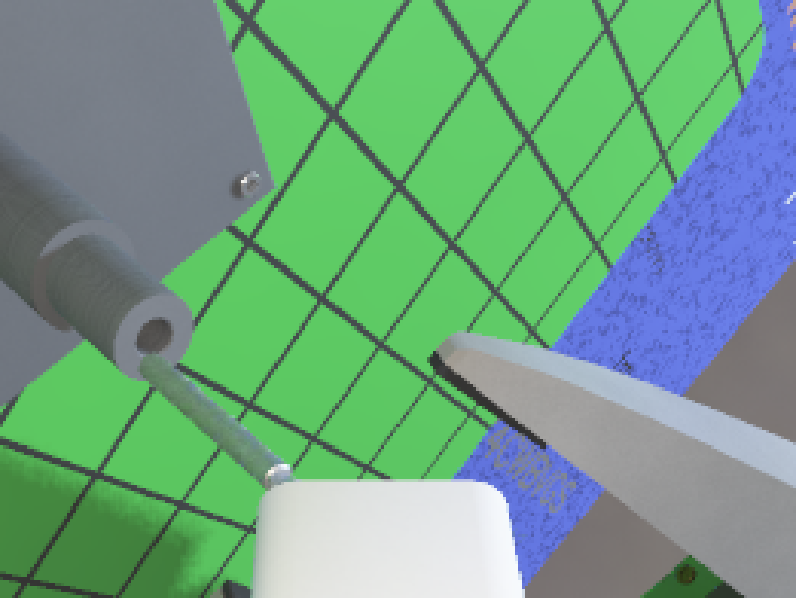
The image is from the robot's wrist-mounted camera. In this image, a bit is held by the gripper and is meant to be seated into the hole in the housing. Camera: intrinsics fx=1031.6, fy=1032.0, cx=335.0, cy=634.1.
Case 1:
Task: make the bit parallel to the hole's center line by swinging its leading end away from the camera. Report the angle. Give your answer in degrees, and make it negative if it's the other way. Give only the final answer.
-7

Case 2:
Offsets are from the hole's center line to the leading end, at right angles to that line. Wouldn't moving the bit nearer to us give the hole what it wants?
No

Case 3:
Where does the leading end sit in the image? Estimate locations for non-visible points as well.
(150, 365)

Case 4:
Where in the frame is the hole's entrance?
(154, 338)

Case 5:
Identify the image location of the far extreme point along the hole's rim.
(165, 348)

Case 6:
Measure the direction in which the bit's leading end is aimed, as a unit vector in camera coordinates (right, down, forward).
[-0.59, -0.58, 0.55]

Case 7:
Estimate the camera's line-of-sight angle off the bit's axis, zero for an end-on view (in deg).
39°

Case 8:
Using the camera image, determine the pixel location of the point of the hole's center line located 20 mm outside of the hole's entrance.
(247, 420)

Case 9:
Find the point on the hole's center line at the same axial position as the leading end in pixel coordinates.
(176, 357)

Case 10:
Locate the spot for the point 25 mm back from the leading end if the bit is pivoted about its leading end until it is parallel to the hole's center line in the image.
(272, 476)

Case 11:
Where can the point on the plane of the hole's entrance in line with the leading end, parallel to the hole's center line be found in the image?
(129, 345)
